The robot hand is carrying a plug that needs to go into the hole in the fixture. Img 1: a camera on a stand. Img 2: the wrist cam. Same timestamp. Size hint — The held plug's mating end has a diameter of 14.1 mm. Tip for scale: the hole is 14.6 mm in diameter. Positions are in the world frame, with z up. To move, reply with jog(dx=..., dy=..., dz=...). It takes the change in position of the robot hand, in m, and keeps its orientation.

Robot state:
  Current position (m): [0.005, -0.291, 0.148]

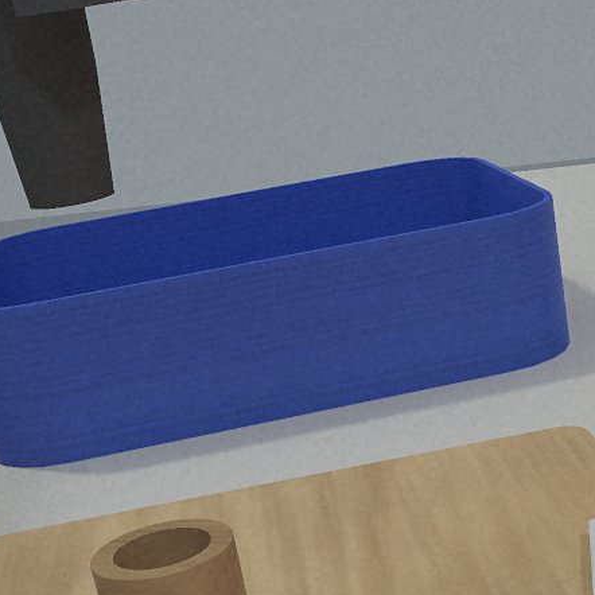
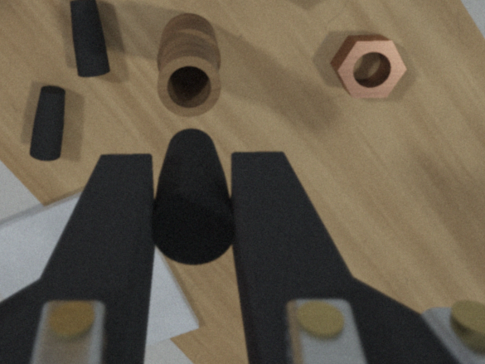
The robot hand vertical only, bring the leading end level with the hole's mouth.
jog(dx=0.000, dy=0.000, dz=-0.052)
